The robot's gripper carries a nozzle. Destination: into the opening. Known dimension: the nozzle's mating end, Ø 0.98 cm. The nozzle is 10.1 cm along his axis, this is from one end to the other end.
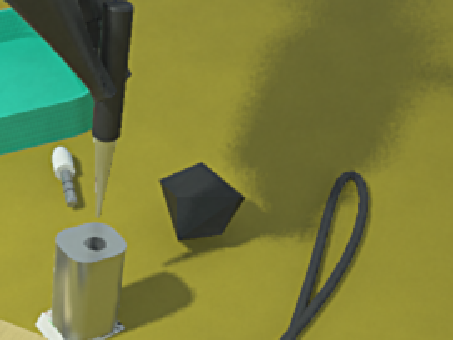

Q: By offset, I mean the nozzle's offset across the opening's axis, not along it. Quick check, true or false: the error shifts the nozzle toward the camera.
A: False

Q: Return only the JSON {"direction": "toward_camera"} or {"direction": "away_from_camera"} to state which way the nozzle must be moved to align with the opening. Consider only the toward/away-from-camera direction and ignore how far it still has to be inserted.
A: {"direction": "toward_camera"}

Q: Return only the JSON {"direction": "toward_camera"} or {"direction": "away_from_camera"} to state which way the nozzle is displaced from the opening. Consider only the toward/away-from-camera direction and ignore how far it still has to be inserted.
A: {"direction": "away_from_camera"}
